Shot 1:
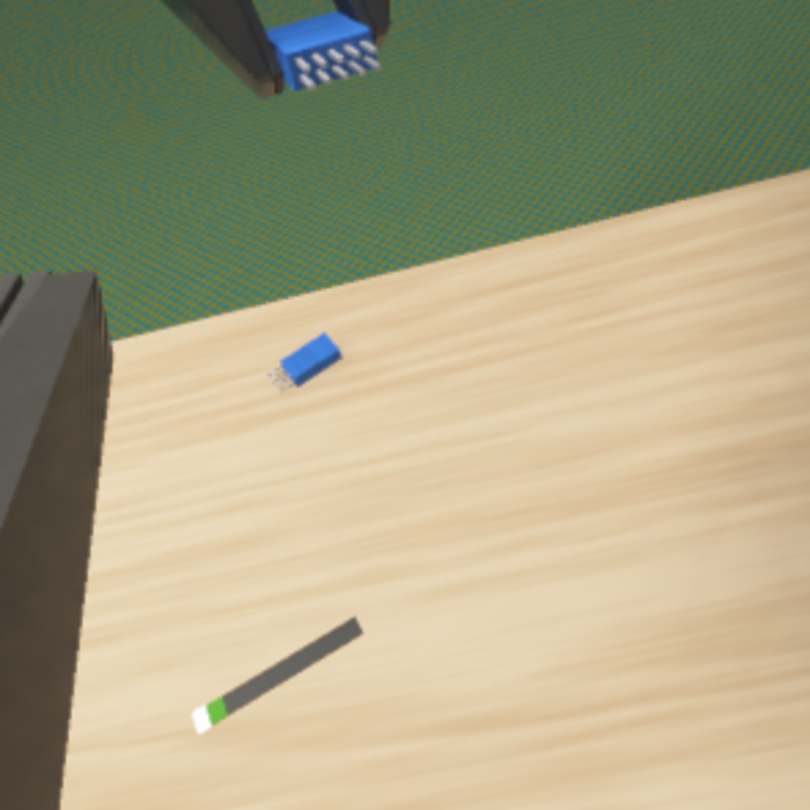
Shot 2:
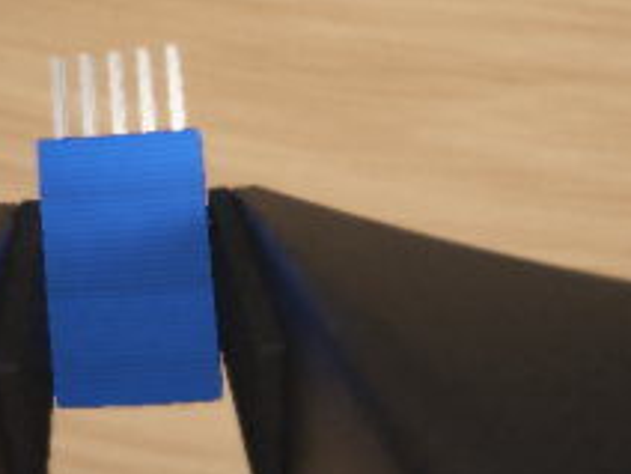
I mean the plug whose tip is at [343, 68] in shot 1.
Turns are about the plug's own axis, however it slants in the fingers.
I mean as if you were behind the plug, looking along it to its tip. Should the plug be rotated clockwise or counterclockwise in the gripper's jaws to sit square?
Clockwise

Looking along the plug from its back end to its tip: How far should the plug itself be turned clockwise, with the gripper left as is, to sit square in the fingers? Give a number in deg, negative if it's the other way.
7

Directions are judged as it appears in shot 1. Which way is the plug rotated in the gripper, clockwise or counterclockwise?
Clockwise

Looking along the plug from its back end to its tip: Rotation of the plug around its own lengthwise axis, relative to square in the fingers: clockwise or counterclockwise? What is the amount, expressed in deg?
7 deg counterclockwise

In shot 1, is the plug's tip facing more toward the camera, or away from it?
Toward
